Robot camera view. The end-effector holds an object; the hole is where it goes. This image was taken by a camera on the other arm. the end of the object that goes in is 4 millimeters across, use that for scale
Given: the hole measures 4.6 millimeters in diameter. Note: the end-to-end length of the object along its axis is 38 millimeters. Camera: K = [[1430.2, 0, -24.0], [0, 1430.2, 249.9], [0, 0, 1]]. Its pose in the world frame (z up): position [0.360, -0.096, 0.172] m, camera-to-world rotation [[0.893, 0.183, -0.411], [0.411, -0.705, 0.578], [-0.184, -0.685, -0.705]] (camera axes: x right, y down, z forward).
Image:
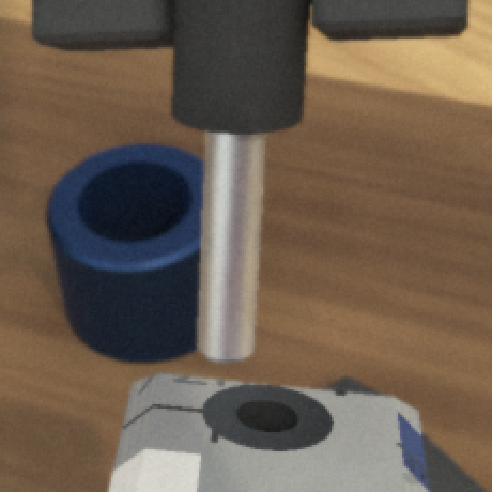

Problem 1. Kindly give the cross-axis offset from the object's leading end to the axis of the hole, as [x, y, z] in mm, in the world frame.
[2.6, 3.2, -1.5]

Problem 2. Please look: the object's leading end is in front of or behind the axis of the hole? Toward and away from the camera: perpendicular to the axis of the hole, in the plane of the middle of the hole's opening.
In front

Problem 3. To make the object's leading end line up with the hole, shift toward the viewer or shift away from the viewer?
Away

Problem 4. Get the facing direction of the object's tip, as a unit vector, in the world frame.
[0.03, -0.42, -0.91]

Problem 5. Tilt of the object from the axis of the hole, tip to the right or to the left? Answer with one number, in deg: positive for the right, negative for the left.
1.7

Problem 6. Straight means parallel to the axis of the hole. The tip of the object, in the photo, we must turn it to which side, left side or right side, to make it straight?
left

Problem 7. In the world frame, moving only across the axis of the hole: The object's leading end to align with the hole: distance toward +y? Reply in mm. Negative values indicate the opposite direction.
3.2

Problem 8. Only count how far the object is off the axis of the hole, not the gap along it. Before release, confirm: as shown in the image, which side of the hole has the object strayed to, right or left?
Left

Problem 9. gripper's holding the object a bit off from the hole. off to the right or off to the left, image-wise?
to the left

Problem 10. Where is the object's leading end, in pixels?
[225, 354]

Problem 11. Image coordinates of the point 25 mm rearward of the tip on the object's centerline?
[241, 11]

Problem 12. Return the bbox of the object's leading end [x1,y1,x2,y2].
[205, 345, 244, 363]

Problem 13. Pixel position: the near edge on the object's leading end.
[224, 363]

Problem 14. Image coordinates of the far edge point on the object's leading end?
[226, 346]

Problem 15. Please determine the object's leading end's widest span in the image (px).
39 px

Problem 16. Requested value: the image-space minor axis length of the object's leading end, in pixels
17 px

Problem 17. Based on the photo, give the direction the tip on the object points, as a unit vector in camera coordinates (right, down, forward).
[0.02, 0.92, 0.39]

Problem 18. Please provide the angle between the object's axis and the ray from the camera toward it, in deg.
63.3°

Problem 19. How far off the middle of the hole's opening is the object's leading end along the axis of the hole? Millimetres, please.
6.3 mm

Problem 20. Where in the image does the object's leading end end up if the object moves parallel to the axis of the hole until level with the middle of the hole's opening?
[218, 430]

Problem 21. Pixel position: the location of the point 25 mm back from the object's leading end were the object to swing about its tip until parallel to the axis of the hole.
[252, 13]
